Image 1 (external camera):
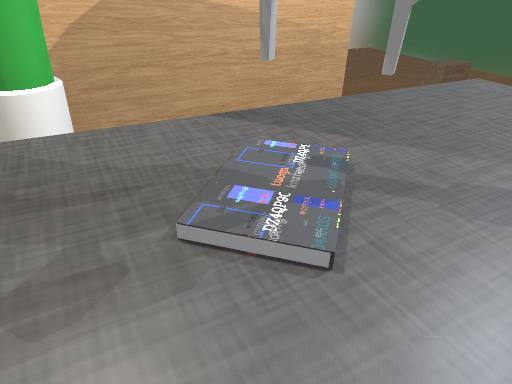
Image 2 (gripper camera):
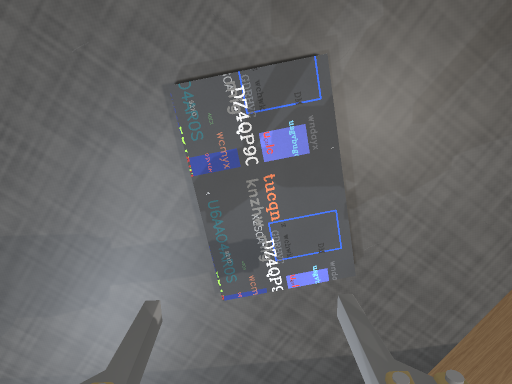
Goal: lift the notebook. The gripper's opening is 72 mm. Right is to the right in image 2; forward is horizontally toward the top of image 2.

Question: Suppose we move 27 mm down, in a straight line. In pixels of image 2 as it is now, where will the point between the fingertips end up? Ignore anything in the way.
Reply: (249, 274)

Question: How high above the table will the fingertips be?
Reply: 54 mm

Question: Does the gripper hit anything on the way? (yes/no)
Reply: no

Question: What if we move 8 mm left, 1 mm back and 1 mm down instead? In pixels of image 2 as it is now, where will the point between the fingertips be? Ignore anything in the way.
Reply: (229, 309)

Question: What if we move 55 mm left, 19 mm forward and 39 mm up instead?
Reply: (55, 336)
